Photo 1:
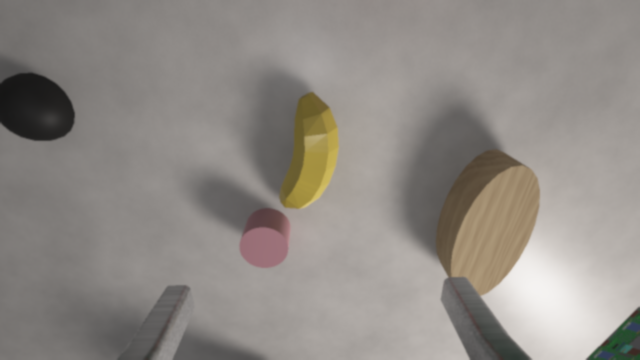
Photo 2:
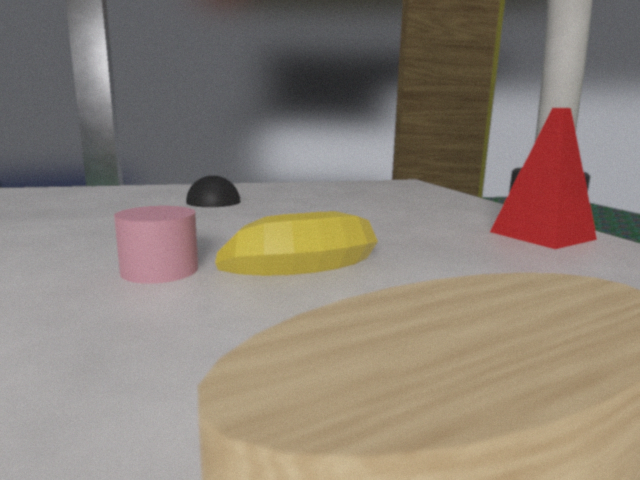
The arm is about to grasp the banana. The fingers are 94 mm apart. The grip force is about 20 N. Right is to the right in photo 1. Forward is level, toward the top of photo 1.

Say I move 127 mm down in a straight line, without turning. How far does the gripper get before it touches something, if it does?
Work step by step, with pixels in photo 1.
Path of the gripper's tip: (318, 294) to (314, 168)
Height above the table: 158 mm to 31 mm
Nothing is in the way.
Answer: All the way
